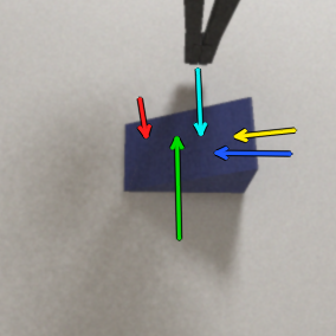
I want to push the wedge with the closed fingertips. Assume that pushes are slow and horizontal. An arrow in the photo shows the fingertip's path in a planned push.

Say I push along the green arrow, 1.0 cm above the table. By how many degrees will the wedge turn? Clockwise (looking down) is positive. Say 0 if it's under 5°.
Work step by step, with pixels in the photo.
The push goes from (179, 238) to (176, 138).
In the photo, it goes mostly up.
The center of mass is at (202, 150).
The push's line passes left of the center of mass.
Pushing up, left of the center of mass, turns it clockwise.
Answer: 37
